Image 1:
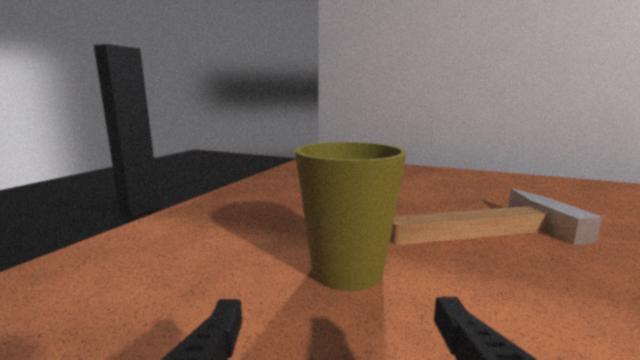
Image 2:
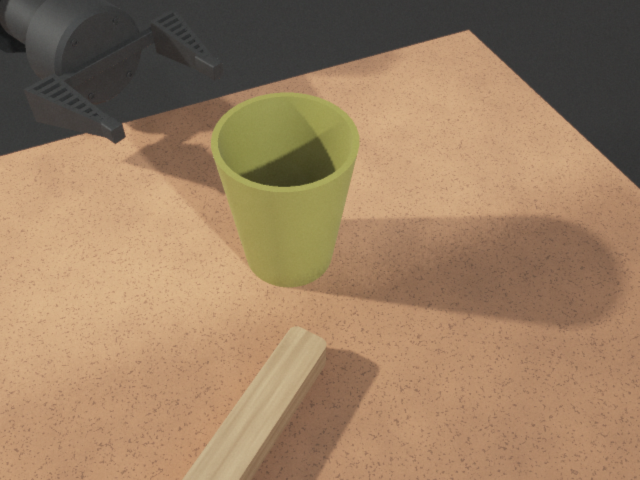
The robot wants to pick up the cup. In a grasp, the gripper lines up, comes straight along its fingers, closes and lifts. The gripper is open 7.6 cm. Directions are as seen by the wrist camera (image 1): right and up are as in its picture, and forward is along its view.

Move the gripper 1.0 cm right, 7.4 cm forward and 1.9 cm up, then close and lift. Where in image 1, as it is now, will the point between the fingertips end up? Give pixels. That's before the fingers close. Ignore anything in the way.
(348, 233)

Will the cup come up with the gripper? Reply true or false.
false

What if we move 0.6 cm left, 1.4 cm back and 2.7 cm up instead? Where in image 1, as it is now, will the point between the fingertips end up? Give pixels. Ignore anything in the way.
(325, 249)

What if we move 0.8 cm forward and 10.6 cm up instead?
(337, 50)

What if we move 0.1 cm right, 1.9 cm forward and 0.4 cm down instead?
(337, 304)

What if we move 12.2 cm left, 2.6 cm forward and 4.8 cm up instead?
(76, 187)

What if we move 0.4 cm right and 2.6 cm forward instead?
(344, 289)
